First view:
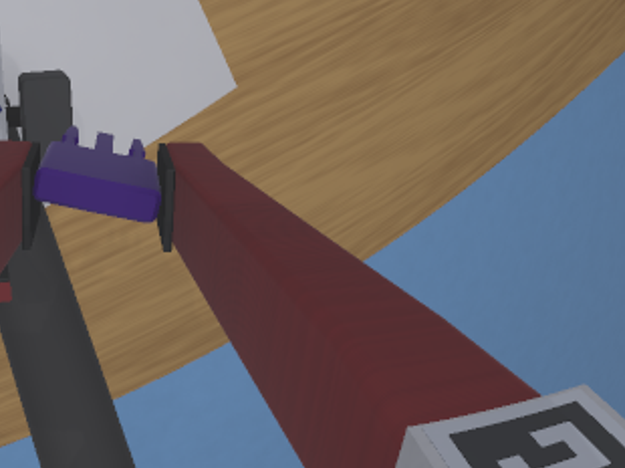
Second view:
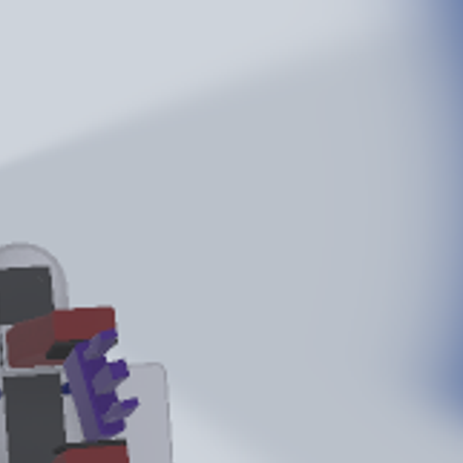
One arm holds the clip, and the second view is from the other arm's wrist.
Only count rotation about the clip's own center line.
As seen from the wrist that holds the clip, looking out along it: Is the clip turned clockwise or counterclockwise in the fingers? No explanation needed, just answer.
clockwise

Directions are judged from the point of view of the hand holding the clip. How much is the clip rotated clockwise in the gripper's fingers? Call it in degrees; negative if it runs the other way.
11.0

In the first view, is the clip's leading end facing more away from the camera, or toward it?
away

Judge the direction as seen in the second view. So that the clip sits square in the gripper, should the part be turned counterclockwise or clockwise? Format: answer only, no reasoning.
clockwise

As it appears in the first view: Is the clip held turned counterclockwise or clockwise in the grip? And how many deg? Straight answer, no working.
clockwise, 11.0 deg
